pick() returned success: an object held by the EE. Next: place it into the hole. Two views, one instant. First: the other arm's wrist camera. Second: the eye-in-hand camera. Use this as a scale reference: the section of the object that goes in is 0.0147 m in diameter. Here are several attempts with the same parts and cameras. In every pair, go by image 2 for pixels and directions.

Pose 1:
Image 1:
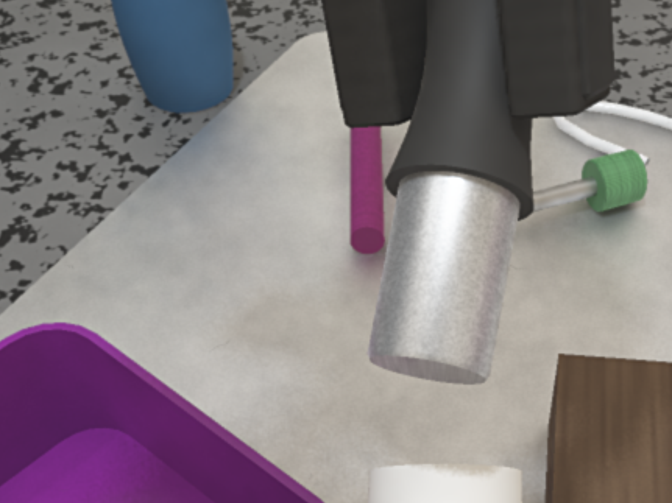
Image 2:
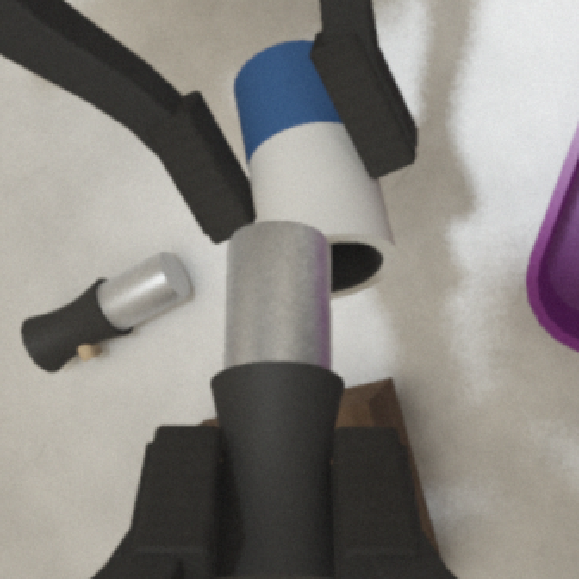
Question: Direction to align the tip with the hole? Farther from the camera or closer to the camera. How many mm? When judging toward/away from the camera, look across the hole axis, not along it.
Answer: farther, 27.5 mm

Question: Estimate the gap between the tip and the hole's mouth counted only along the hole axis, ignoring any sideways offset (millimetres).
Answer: 9.3 mm

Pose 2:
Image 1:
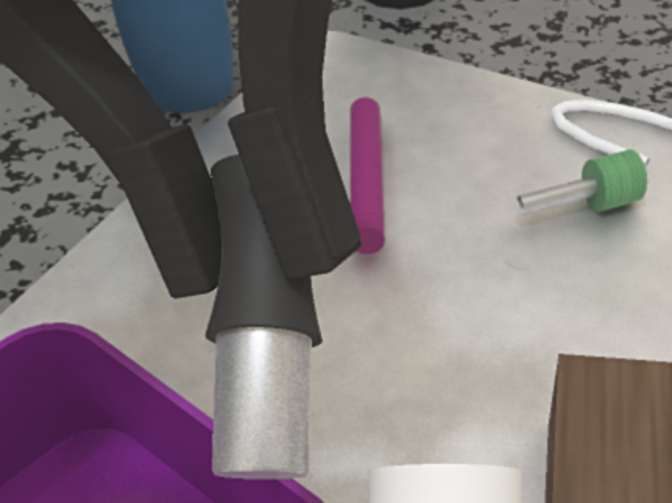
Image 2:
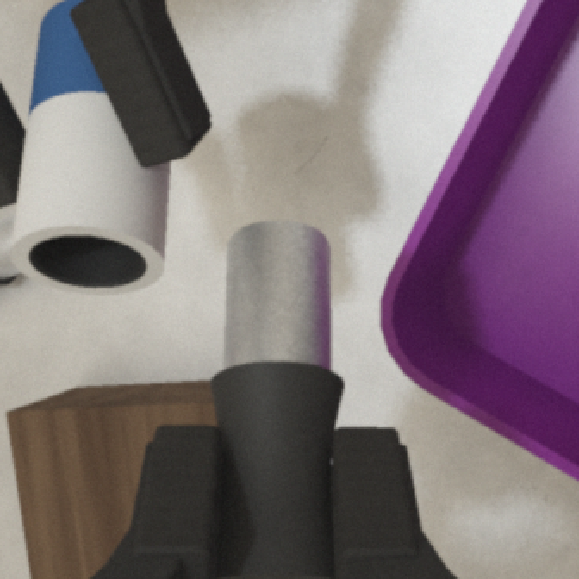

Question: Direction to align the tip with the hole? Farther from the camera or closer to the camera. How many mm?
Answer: farther, 9.7 mm

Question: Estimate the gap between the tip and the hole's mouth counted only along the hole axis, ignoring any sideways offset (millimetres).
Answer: 0.2 mm

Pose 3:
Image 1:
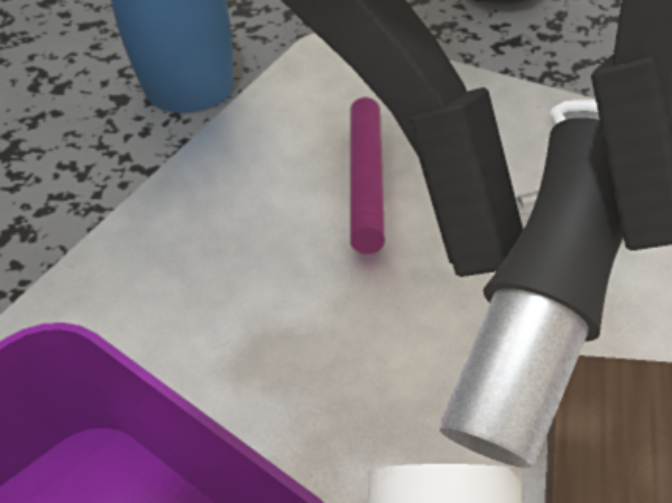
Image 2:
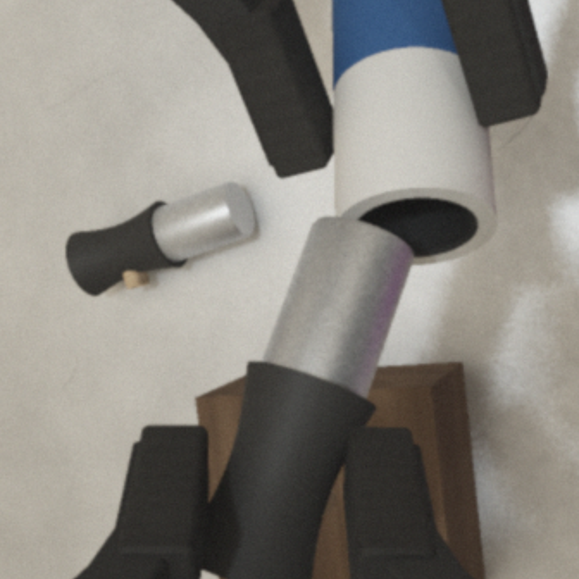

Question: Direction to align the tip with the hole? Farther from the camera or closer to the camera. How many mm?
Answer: farther, 3.2 mm

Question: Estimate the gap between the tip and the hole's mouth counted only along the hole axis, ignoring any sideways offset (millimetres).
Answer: 2.8 mm

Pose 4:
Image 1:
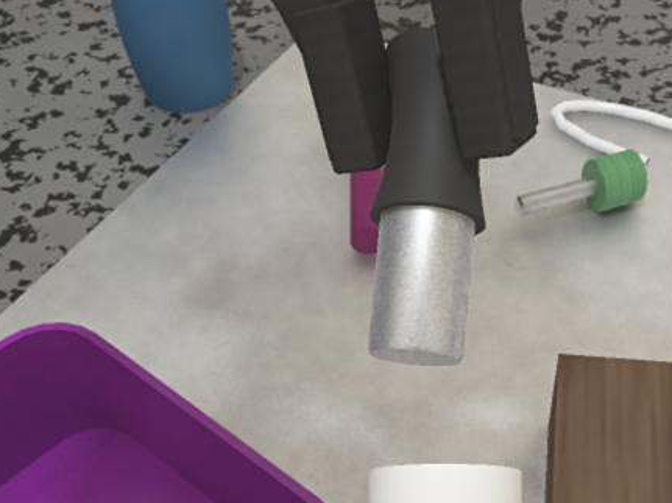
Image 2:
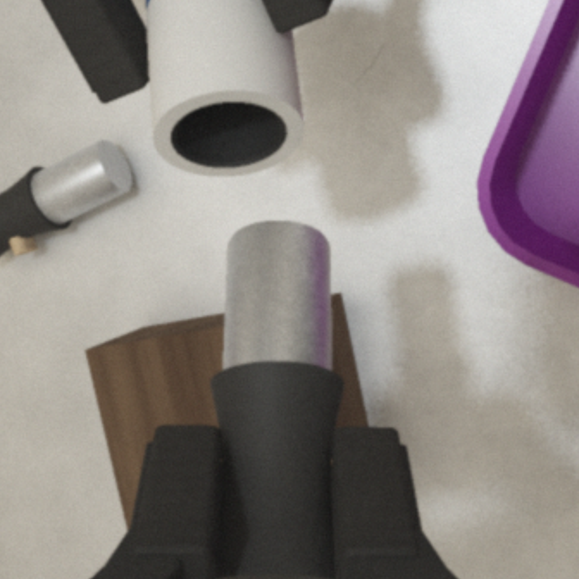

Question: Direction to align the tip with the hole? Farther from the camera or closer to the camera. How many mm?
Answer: closer, 1.5 mm

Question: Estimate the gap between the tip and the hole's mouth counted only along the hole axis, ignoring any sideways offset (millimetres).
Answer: 17.9 mm
